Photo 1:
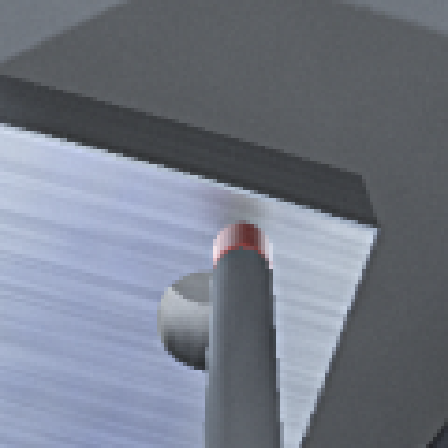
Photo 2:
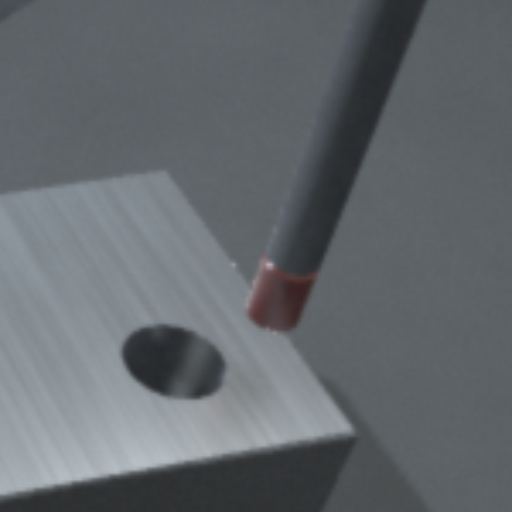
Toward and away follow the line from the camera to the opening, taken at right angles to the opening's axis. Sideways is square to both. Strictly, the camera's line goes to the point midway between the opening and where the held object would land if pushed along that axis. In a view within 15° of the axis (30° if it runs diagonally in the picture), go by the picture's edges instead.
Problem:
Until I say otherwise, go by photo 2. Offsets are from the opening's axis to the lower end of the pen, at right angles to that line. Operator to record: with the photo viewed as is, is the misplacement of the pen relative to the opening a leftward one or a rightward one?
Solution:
Rightward
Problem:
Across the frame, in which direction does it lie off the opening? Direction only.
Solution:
right
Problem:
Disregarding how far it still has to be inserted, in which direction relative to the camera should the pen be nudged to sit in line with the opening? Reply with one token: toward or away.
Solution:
toward
